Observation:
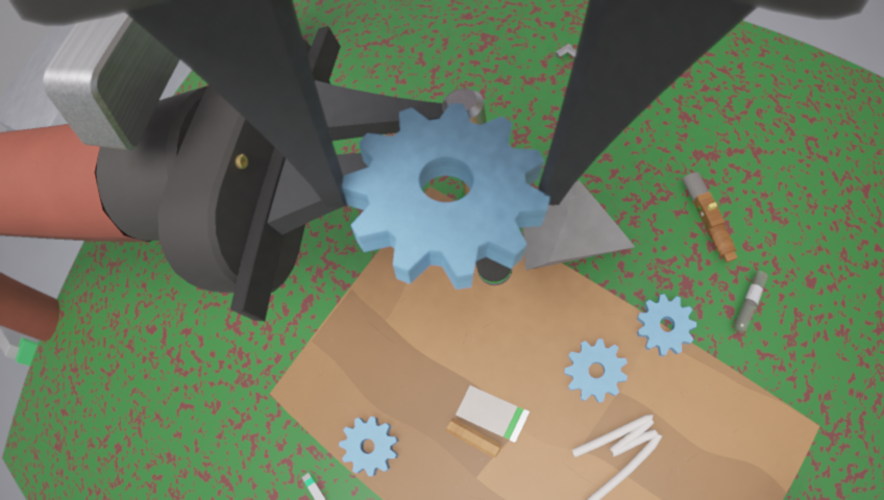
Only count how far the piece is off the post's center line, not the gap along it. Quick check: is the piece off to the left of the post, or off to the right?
It's off to the left.

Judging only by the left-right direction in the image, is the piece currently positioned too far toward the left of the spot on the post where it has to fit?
Yes

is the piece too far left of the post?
yes

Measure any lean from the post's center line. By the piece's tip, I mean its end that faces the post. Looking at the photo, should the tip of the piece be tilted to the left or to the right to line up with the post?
To the right.

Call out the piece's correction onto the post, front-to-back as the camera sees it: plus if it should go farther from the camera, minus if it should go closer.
+35.0 mm

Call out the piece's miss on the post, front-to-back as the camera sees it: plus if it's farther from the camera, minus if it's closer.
-35.0 mm
